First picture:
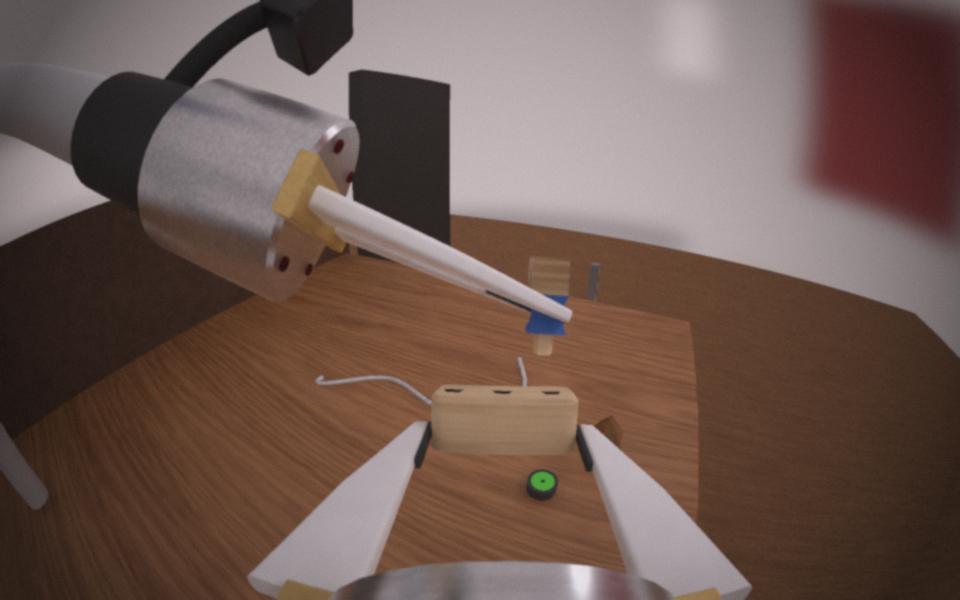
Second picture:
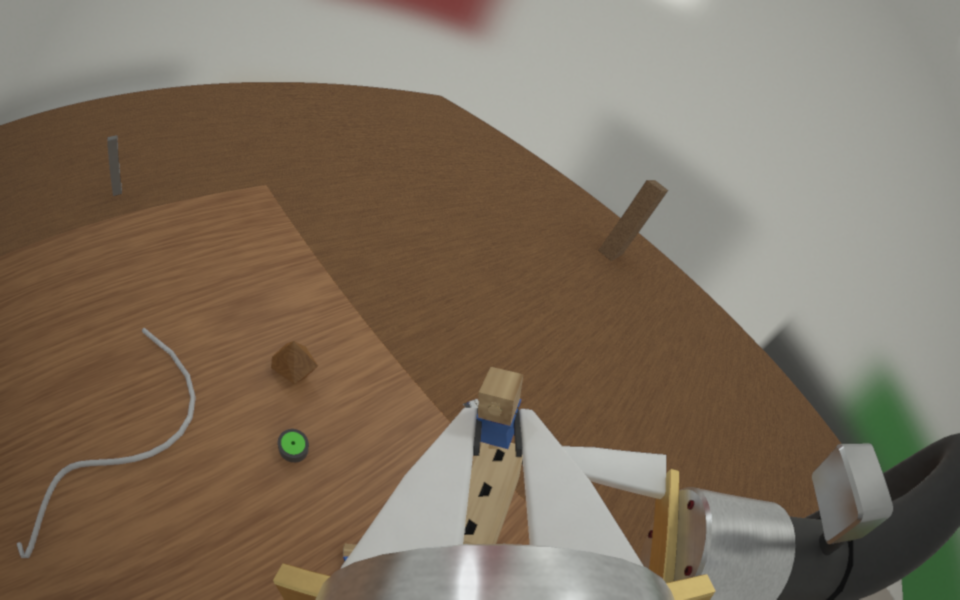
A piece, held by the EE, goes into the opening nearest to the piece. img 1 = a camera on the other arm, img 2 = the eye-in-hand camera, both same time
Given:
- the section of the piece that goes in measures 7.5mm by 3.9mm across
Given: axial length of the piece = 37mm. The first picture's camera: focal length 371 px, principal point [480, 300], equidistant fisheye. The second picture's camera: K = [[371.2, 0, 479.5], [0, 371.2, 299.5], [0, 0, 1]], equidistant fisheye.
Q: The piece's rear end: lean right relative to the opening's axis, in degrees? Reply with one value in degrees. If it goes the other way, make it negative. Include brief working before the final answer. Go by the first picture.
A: Tip at [542, 354]
30 mm back along its center line: [548, 275]
If it were straight, that would be at [544, 275]
The difference has a component of 3.4 px right
At about 2.64 px/mm, that's 3.4 / 2.64 = 1.3 mm
Its rear end leans asin(1.3 / 30) = 2° that way, so its tip points left
Answer: 2

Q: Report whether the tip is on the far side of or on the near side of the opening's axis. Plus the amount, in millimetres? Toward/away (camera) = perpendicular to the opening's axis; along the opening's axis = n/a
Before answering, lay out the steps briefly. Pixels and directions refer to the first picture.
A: The first picture: tip at [542, 354], opening at [551, 392]
The second picture: tip at [495, 443], opening at [499, 455]
Let g be the gap along the axis, d the offset away from the first picture's camera, and s the offset to the right in the first picture
s ≈ -3.9 mm
In the first picture it looks 14.4 mm out along the axis: 0.96 g + 0.27 d = 14.4
In the second picture it looks -1.9 mm across the axis (right is positive): -0.93 d + 0.36 s = -1.9
Solving: g = 14.8 mm, d = 0.5 mm
Answer: far side, 0.5 mm

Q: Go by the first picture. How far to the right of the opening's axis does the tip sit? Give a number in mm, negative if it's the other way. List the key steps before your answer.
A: Tip at [542, 354], opening at [551, 392]
Gap along the axis ≈ 14.9 mm
Pushed straight in, it lands at [541, 392]
Its miss has a component of 10.1 px left
Scale that way ≈ 2.57 px/mm
Offset = 10.1 / 2.57 = 3.9 mm
Answer: -3.9
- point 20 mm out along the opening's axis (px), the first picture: [553, 341]
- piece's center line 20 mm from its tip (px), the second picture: [498, 413]
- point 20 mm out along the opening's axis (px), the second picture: [501, 430]
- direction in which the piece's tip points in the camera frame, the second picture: [-0.03, 0.85, 0.53]
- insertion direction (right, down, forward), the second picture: [0.00, 0.83, 0.56]
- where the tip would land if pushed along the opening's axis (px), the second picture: [494, 461]

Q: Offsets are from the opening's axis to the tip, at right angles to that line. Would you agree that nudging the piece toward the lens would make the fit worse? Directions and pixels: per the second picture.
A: Yes

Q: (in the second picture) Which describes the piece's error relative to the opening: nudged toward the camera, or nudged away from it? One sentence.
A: It's nudged toward the camera.
